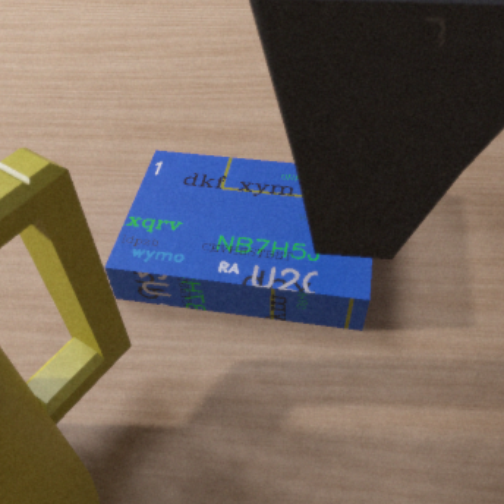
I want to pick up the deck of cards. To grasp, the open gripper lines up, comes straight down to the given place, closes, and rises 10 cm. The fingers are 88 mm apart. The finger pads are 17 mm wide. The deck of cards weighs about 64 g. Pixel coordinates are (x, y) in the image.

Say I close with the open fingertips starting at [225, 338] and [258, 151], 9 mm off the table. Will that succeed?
Yes
